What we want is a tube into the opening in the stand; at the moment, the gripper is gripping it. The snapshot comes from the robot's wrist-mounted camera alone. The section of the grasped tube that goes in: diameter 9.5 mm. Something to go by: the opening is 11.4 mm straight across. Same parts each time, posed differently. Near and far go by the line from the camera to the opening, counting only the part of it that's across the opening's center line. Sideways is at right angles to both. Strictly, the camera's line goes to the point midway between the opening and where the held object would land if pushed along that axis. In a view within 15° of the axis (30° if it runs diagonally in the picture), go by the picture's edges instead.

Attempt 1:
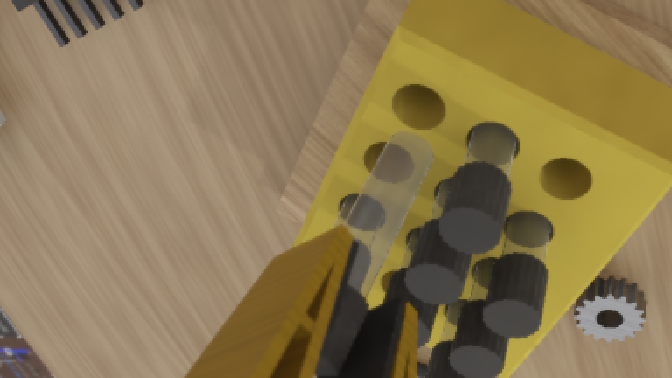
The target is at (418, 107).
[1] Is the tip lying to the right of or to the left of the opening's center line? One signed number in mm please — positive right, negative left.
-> 1.8

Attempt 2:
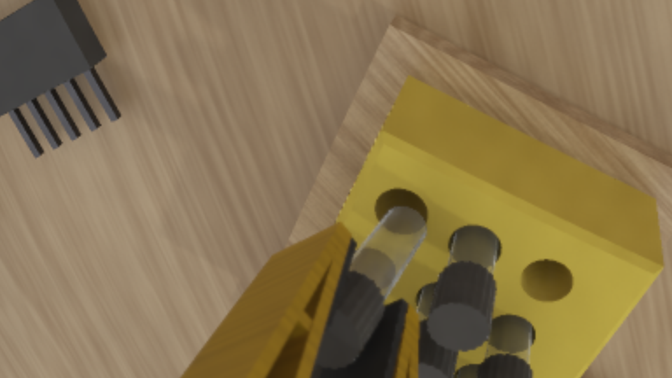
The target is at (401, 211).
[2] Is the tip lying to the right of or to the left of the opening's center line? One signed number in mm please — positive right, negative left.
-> 1.9
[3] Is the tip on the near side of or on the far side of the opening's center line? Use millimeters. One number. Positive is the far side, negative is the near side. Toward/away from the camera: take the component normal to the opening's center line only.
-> 2.3

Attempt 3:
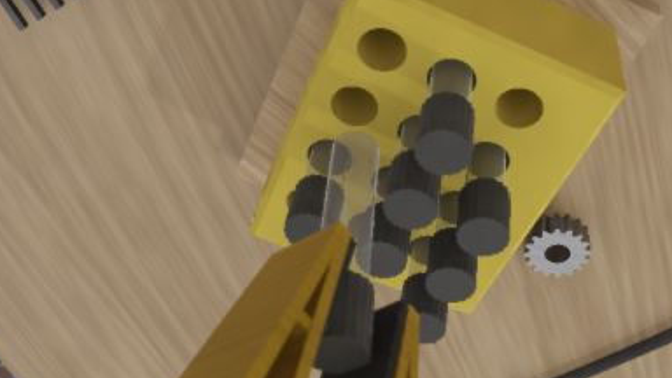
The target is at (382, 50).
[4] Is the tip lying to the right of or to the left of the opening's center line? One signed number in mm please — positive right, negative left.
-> -0.4
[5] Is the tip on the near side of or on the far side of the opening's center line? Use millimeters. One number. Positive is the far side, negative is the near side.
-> 5.0

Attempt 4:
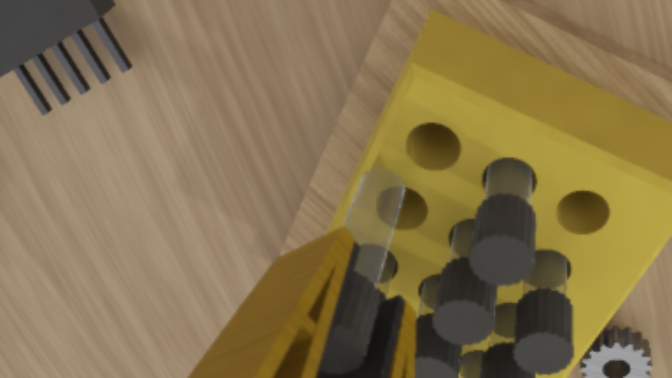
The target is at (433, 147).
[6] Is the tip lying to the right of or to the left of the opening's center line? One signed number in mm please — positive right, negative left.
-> -7.7
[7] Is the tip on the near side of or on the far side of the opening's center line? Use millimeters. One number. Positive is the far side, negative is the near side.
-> 9.9

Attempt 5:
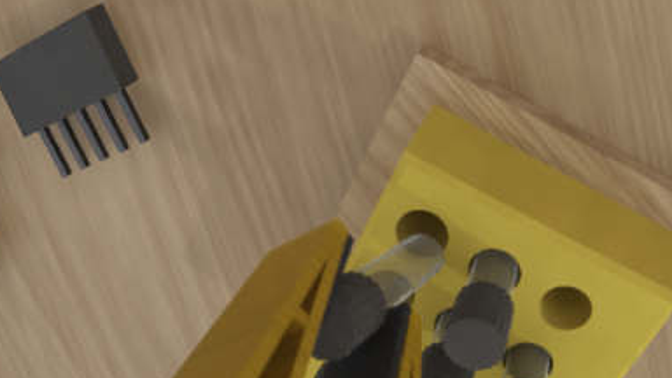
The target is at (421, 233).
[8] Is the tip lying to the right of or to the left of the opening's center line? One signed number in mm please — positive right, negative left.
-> 2.2
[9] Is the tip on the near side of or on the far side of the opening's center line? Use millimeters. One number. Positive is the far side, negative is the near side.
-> 3.7
